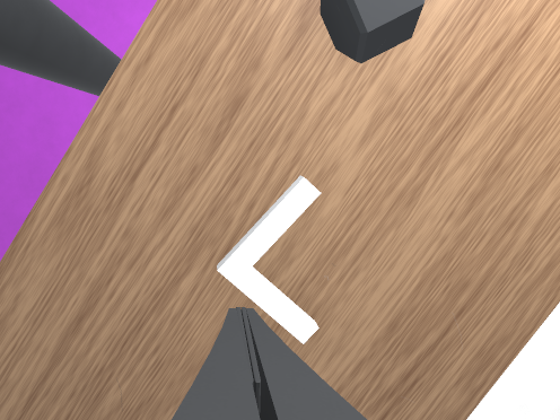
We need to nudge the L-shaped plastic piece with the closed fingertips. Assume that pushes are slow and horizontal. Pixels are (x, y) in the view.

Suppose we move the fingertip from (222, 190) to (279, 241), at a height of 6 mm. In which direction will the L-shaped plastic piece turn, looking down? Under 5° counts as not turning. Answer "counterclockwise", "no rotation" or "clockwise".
clockwise
